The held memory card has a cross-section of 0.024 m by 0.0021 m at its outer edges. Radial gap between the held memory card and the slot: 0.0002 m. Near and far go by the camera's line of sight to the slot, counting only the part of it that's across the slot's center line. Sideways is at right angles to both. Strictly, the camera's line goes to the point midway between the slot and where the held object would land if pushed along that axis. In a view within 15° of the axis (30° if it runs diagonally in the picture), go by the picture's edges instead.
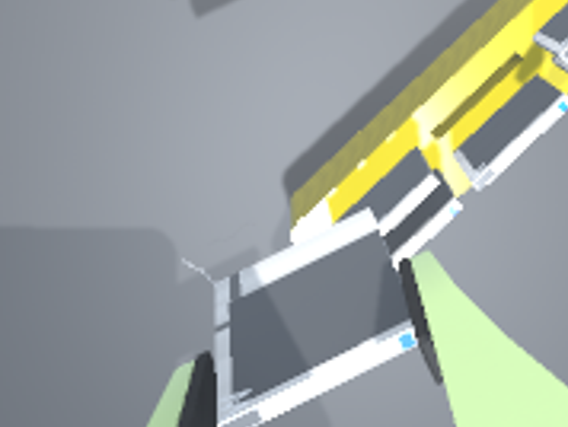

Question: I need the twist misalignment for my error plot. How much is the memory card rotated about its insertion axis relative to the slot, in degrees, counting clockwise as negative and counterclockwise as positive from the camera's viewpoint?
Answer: -18°
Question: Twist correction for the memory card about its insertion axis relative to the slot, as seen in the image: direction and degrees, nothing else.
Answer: counterclockwise 18°
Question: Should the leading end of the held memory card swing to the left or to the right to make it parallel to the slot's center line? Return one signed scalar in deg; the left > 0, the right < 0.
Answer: -2
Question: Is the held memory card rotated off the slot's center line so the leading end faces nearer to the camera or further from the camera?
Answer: Nearer
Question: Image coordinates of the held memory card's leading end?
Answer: (295, 251)
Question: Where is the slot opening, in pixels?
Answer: (476, 96)
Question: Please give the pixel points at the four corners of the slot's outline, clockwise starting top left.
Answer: (429, 132), (516, 51), (524, 59), (437, 141)
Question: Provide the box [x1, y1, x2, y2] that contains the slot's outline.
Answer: [429, 51, 524, 141]
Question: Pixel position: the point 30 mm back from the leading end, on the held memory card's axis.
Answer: (320, 372)
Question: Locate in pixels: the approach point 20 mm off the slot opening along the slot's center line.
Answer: (501, 120)
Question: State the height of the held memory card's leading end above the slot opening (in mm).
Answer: 59 mm
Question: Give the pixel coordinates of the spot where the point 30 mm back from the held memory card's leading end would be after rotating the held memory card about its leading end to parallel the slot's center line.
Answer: (303, 358)
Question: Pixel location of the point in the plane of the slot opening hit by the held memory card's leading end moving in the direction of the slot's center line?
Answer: (287, 138)
